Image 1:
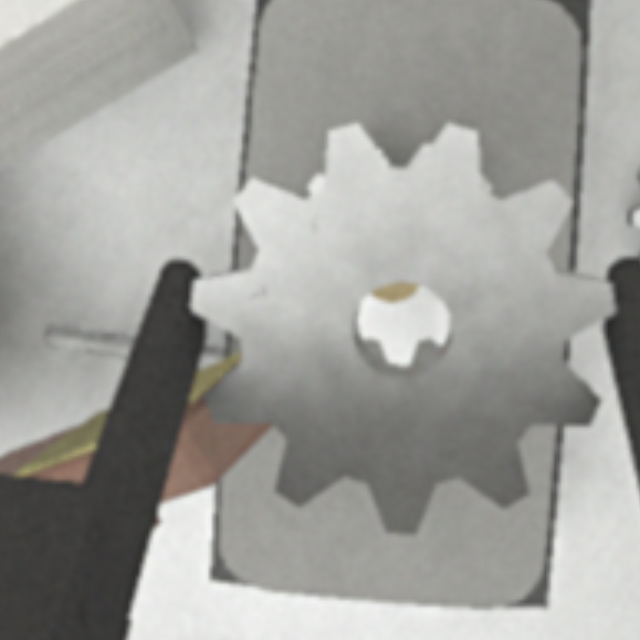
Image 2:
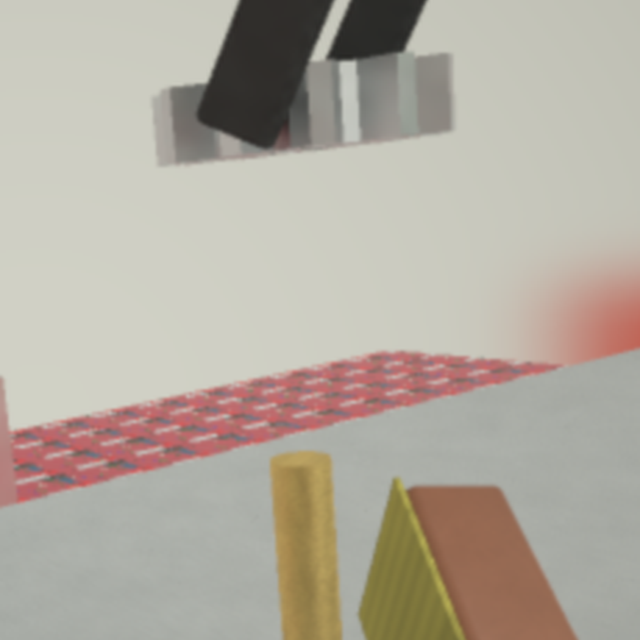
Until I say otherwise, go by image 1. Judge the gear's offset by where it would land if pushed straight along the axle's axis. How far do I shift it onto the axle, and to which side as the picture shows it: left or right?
2.4 mm to the left

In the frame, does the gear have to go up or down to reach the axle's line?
It has to go up in the frame.

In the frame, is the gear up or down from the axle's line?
It's down from the line in the frame.

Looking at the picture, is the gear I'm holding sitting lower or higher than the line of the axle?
lower
